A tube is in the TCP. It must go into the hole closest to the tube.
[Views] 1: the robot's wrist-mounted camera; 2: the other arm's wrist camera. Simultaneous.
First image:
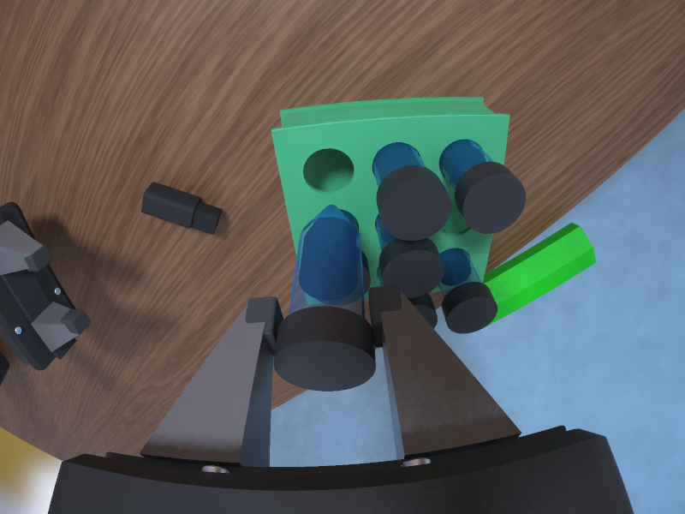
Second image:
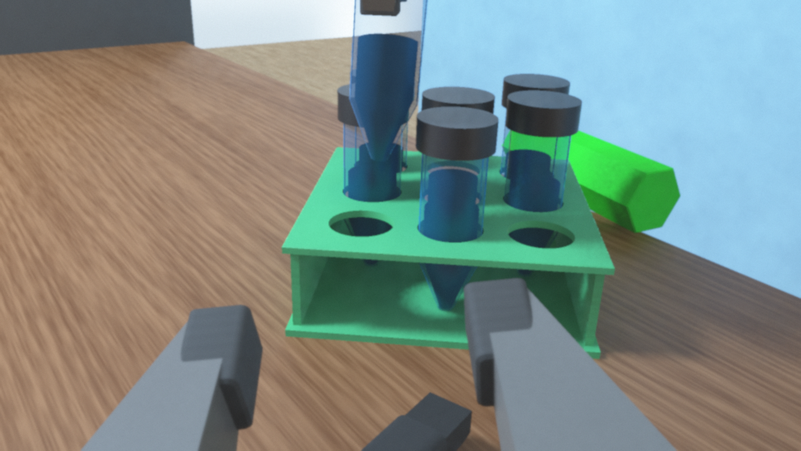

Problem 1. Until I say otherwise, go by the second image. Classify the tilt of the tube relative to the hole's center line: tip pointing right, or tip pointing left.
left
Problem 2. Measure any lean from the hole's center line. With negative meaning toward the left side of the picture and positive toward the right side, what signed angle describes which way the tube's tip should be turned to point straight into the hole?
+3°
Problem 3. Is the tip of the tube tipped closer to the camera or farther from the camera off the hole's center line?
farther
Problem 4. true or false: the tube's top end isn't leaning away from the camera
true
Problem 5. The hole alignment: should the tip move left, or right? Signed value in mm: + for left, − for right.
6.1
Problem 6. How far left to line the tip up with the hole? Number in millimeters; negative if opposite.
6.1
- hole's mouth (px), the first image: (328, 172)
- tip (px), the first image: (331, 210)
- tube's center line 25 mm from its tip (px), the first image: (329, 249)
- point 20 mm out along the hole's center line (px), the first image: (329, 191)
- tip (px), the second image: (379, 158)
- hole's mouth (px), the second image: (361, 223)
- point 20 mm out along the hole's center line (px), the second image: (361, 171)
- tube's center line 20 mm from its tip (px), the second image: (383, 103)
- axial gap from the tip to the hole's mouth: 25.1 mm
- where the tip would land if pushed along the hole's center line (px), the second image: (378, 223)
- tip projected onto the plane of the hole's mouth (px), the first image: (330, 183)
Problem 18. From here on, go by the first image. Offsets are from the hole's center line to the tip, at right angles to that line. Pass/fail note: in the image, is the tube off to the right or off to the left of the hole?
Off to the right
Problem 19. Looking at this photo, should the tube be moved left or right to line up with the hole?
It should be moved left.
